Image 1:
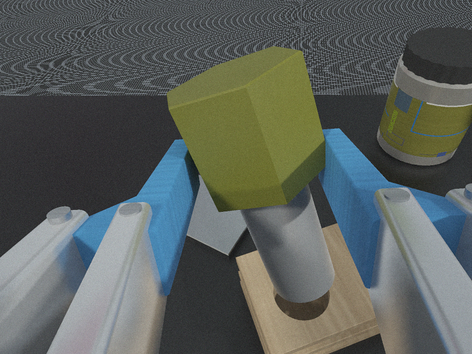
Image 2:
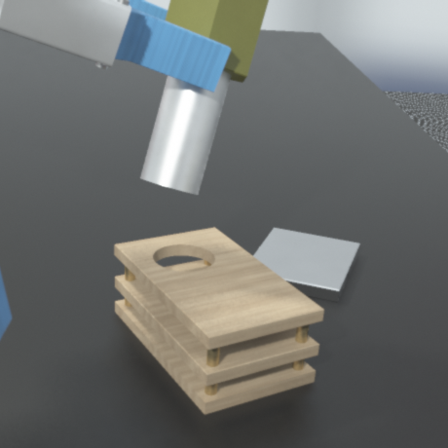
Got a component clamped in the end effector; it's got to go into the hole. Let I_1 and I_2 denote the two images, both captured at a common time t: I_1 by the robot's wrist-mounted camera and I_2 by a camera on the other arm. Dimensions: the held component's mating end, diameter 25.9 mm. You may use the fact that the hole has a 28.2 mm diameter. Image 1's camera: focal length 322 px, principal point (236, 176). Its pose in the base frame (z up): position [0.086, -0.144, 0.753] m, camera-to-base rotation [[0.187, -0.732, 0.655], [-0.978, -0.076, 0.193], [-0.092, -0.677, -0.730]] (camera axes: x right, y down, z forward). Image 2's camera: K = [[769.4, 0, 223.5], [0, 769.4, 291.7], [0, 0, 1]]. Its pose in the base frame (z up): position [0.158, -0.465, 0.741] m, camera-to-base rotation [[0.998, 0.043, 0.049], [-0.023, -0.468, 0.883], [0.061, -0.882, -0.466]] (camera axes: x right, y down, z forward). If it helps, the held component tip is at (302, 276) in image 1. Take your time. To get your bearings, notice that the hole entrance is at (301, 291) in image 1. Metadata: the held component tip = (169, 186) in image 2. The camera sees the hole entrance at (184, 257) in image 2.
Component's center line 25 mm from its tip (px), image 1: (286, 231)
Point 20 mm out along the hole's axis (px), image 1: (303, 273)
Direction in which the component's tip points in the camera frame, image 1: [0.35, 0.81, 0.46]
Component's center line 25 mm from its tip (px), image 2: (184, 129)
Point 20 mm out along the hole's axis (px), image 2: (185, 216)
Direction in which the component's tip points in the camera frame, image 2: [-0.28, 0.95, 0.14]
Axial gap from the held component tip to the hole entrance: 33.3 mm
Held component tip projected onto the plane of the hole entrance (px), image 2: (167, 256)
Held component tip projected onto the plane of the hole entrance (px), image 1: (298, 306)

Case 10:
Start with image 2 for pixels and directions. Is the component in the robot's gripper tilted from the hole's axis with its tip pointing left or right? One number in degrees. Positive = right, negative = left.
-13

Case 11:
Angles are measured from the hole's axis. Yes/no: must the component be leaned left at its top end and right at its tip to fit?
yes

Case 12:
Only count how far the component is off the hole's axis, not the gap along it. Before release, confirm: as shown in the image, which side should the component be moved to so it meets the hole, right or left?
Right

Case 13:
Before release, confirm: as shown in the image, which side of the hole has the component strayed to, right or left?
Left

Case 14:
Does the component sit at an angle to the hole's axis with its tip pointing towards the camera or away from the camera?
Towards

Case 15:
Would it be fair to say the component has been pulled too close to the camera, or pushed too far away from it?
pushed

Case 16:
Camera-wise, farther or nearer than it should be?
Farther
